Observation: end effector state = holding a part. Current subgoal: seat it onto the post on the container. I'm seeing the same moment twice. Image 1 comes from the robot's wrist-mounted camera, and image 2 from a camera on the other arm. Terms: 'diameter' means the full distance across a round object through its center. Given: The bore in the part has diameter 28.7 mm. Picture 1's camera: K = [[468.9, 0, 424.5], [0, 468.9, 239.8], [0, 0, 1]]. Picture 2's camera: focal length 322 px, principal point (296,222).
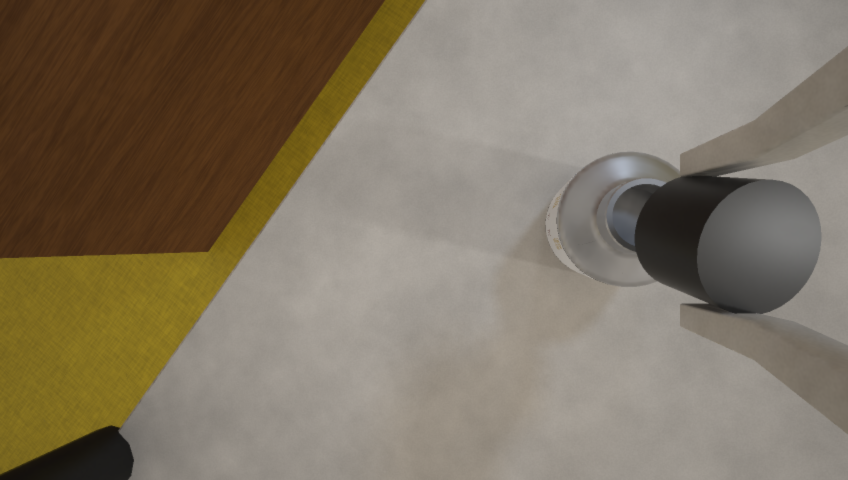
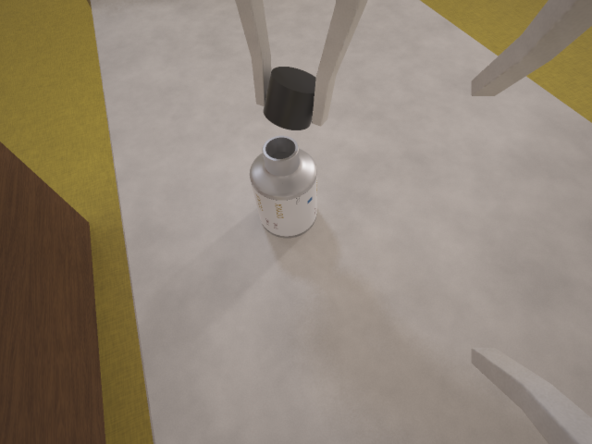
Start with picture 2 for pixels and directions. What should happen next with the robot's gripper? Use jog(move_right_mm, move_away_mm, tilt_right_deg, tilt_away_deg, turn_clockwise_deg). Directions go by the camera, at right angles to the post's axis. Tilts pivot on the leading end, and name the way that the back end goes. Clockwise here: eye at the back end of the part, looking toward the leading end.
jog(-7.2, 1.2, -19, -9, 0)
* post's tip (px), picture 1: (645,215)
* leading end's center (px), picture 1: (686,232)
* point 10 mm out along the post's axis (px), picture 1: (654,214)
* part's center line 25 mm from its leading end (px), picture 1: (756,248)
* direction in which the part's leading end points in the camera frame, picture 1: [-0.14, -0.17, 0.97]
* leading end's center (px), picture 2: (287,116)
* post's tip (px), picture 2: (280,148)
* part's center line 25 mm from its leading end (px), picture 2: (297,81)
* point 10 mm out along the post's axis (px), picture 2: (279,138)
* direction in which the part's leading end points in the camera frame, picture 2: [-0.26, 0.66, 0.70]
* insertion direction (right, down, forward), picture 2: [0.05, 0.54, 0.84]
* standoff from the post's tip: 29.6 mm
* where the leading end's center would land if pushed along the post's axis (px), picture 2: (290,148)
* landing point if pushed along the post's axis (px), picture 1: (655,234)

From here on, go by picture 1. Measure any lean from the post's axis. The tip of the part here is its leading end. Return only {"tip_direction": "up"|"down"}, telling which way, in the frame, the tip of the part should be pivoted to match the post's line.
{"tip_direction": "down"}
